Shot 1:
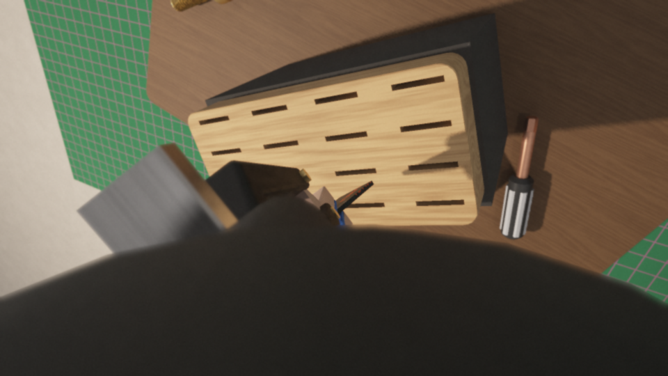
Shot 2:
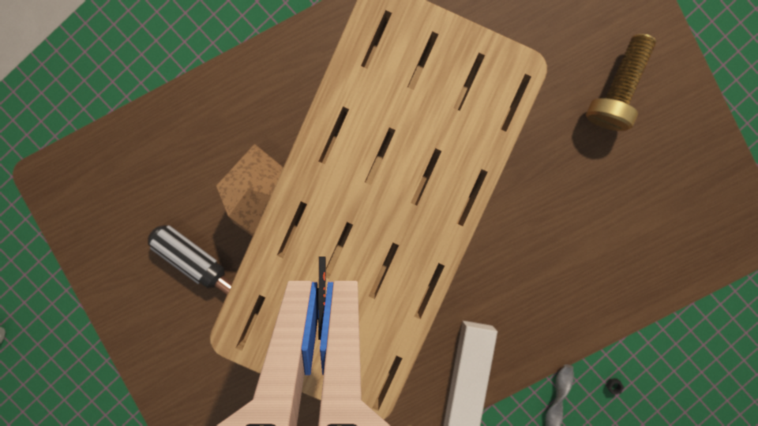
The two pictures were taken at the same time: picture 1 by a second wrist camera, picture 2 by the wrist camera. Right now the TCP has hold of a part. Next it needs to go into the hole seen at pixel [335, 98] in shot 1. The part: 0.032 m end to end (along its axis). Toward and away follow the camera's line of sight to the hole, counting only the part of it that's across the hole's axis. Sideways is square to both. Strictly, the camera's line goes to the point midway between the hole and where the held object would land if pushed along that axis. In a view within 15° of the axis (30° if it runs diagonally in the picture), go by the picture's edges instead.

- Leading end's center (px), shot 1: [356, 190]
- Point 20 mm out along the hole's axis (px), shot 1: [318, 110]
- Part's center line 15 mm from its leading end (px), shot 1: [338, 205]
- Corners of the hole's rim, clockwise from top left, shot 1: [314, 99], [356, 91], [358, 97], [315, 104]
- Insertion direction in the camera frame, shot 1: [0.42, -0.46, 0.78]
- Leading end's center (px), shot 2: [322, 291]
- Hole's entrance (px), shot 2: [429, 291]
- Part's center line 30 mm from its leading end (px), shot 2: [322, 297]
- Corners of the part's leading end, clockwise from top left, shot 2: [320, 258], [325, 258], [325, 326], [319, 326]
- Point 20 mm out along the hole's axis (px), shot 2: [435, 302]
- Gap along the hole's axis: 27.1 mm
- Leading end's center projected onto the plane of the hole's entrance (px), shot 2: [329, 278]
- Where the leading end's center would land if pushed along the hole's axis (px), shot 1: [374, 167]
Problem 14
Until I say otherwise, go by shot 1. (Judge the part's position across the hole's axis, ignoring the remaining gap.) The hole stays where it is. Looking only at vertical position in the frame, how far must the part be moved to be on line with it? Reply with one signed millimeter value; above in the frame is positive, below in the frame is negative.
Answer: +40.4 mm
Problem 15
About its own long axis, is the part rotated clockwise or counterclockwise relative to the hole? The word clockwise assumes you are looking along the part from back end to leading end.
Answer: Counterclockwise
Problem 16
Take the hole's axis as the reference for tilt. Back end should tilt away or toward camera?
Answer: toward
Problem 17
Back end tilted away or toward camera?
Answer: away
